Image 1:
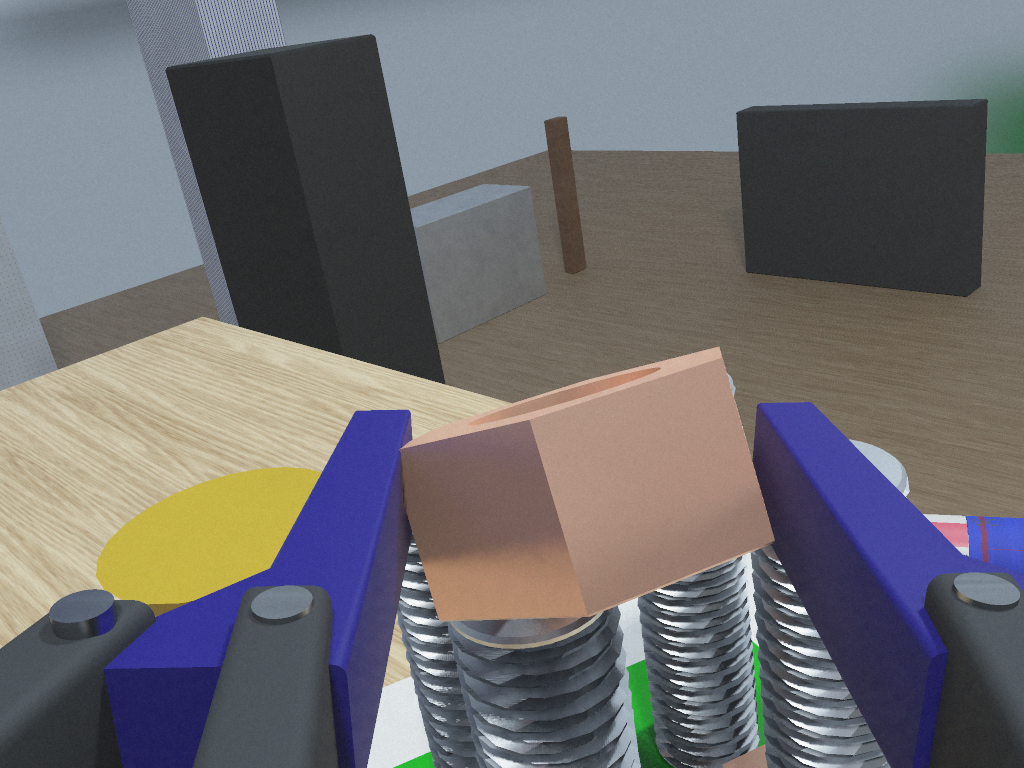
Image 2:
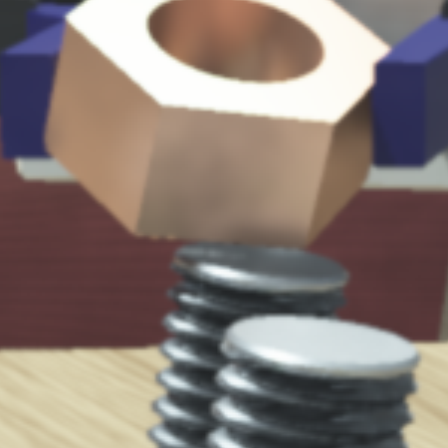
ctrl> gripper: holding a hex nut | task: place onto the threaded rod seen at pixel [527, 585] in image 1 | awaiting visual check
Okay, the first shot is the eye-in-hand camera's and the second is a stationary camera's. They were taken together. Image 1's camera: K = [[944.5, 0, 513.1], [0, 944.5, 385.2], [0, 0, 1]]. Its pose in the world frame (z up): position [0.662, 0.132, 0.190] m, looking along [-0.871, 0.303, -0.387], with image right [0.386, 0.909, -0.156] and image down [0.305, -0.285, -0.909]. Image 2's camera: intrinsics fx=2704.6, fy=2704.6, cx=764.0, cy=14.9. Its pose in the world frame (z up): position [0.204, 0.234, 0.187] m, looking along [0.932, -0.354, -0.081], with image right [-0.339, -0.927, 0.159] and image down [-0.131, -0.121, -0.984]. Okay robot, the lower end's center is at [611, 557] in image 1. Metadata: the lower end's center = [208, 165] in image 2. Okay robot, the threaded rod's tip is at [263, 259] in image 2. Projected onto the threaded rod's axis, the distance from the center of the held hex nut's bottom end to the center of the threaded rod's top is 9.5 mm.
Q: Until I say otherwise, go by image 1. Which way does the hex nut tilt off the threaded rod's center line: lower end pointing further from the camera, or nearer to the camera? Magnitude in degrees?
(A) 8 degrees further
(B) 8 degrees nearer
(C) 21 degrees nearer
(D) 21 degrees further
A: C
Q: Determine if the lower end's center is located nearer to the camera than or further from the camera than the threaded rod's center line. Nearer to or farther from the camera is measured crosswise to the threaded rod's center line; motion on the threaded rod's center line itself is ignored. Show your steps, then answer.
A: Image 1: lower end at [611, 557], threaded rod at [527, 585]
Image 2: lower end at [208, 165], threaded rod at [263, 259]
Let g be the gap along the axis, d the offset away from image 1's camera, and s the offset to the right in image 1
s ≈ 11.1 mm
In image 1 it looks 1.5 mm out along the axis: 0.82 g + 0.57 d - 0.03 s = 1.5
In image 2 it looks 11.8 mm out along the axis: 0.98 g - 0.19 d + 0.03 s = 11.8
Solving: g = 9.6 mm, d = -10.6 mm
=> nearer
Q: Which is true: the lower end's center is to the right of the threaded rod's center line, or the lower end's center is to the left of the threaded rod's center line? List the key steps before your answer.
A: Lower end at [611, 557], threaded rod at [527, 585]
Gap along the axis ≈ 9.5 mm
Pushed straight on, it lands at [619, 621]
Its miss has a component of 85.1 px to the right
Scale that way ≈ 7.67 px/mm
Offset = 85.1 / 7.67 = 11.1 mm
=> right
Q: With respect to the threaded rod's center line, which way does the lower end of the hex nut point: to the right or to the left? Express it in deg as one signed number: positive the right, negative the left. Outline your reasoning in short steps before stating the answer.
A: Lower end at [611, 557]
20 mm back along its center line: [564, 399]
If it were straight, that would be at [590, 408]
The difference has a component of 22.0 px to the left
At about 8.57 px/mm, that's 22.0 / 8.57 = 2.6 mm
Its upper end leans asin(2.6 / 20) = 7° that way, so its lower end points to the right
=> 7
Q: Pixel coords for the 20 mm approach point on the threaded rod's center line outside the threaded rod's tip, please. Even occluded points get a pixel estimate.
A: [504, 455]
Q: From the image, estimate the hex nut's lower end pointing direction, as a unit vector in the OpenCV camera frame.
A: [0.29, 0.96, 0.03]
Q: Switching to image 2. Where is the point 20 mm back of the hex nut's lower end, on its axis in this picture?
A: [235, 40]
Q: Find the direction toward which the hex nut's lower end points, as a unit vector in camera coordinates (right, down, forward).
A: [-0.27, 0.86, 0.42]
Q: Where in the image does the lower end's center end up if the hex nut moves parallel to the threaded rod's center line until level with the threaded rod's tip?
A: [198, 233]
